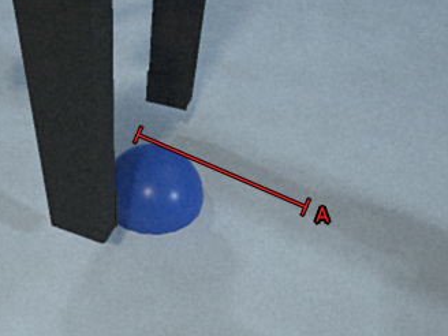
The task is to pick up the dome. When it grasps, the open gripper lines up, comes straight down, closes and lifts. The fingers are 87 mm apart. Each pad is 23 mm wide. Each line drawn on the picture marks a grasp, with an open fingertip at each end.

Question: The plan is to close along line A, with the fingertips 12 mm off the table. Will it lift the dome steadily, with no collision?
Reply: No.
